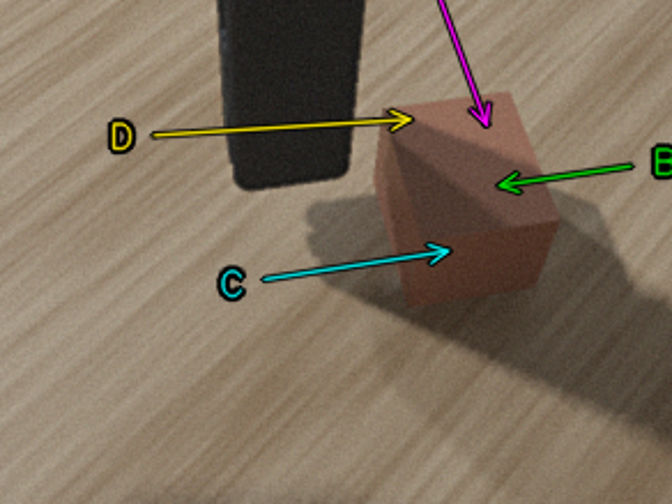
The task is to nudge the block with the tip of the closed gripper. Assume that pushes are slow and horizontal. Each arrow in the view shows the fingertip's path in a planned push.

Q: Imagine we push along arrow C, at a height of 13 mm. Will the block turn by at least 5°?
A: Yes
